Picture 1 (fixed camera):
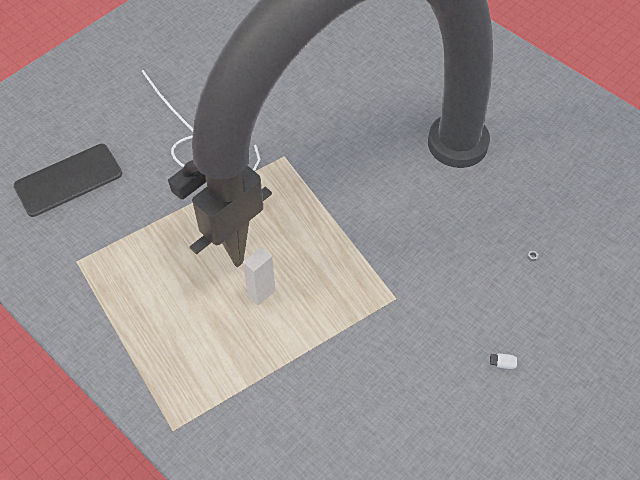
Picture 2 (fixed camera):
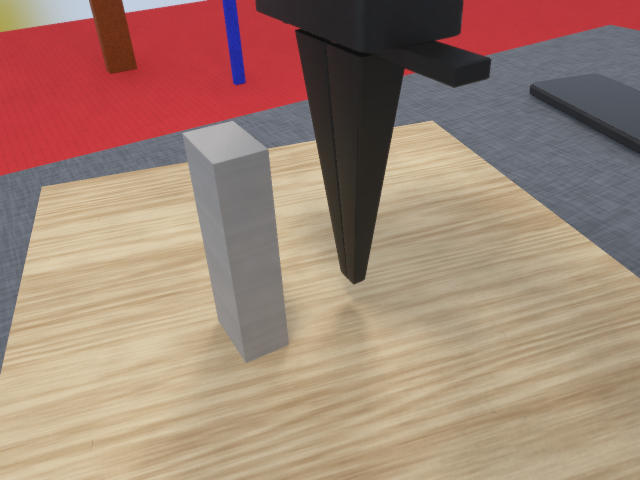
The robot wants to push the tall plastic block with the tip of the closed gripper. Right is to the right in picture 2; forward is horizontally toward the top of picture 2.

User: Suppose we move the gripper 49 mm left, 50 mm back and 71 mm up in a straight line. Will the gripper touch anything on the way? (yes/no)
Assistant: yes
